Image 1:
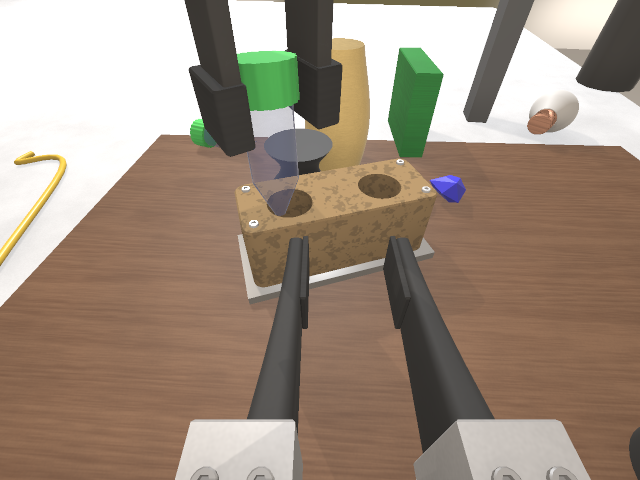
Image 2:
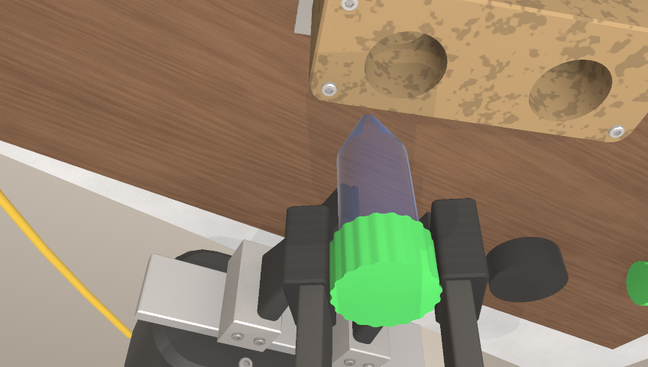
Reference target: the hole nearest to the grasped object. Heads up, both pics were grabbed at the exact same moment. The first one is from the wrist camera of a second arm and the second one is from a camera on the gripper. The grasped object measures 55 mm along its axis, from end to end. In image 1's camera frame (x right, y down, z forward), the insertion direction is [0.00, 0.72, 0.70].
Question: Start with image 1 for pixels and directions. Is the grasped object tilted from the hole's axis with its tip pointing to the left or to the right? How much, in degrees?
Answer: 0.8° right

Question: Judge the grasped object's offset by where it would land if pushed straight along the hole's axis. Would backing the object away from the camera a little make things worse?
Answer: No

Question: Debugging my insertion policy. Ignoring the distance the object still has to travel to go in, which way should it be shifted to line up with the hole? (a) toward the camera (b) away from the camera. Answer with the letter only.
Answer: b

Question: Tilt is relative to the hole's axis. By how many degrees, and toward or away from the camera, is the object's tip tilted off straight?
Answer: 5.3 degrees, toward the camera.

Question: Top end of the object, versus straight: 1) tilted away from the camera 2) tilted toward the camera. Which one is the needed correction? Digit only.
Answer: 2
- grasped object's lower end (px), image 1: [280, 212]
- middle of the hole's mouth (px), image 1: [289, 202]
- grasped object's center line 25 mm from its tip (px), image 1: [272, 154]
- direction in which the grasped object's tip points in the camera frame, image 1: [0.03, 0.78, 0.63]
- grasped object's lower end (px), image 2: [368, 120]
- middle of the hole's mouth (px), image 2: [405, 66]
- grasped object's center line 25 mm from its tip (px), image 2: [374, 187]
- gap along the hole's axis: 6.7 mm
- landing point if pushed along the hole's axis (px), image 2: [367, 103]
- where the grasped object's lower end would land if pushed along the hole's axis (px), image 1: [281, 225]

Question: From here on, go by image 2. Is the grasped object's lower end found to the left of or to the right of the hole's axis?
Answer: left

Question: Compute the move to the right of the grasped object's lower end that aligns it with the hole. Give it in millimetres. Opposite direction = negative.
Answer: 10.7

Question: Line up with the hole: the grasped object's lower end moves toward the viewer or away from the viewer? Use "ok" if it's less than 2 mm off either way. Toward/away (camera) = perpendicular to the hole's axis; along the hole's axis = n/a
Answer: toward

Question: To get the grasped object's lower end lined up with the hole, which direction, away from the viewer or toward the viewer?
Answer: toward
